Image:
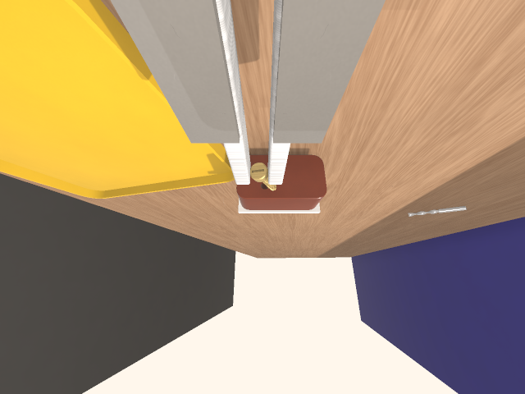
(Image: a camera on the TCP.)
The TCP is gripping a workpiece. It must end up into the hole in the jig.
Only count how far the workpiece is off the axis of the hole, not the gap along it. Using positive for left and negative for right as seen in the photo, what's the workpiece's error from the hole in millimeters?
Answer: -6.8 mm
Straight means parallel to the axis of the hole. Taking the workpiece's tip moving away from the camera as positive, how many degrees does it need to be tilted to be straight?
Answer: -9.7°
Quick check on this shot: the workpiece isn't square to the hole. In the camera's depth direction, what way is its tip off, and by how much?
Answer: Away from the camera, 9.7°
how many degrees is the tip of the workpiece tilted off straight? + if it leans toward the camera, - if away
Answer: -9.7°
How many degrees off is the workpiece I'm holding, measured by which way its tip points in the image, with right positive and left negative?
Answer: 15.0°
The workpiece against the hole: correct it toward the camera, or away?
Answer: away
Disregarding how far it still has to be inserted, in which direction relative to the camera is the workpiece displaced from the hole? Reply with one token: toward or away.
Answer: toward
